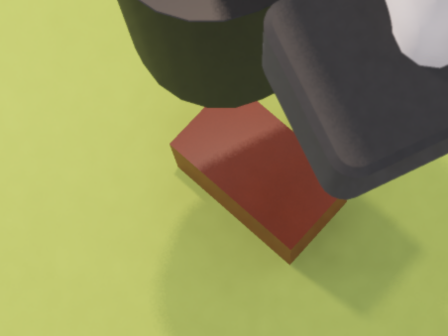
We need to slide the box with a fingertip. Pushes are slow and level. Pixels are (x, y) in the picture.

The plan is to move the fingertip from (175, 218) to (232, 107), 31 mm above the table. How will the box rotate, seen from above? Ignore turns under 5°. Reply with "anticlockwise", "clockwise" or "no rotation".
clockwise

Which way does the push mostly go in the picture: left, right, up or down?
up
